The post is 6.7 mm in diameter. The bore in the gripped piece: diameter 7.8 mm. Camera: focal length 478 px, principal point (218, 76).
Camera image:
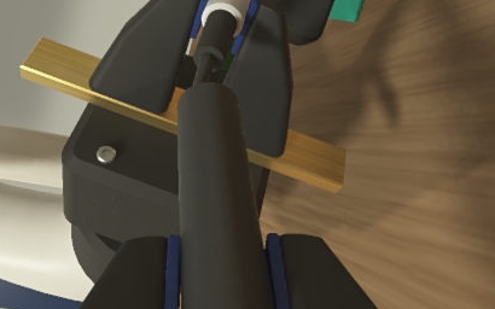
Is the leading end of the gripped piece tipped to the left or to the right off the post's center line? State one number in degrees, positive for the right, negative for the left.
-15.1

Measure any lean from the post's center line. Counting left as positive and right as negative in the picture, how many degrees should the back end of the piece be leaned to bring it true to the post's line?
15.1°

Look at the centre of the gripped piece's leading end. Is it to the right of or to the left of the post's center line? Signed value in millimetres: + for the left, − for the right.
-2.5

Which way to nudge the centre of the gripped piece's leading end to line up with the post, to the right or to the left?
Left
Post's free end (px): (197, 88)
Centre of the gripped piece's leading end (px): (207, 105)
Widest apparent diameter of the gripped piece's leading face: 61 px
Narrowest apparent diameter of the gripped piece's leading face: 46 px
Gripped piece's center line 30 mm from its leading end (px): (223, 270)
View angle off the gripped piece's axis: 41.1°
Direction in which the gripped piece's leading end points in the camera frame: [-0.08, -0.61, 0.79]
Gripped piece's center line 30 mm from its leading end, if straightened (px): (155, 266)
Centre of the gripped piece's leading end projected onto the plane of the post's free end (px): (212, 91)
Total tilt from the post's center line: 15.7°
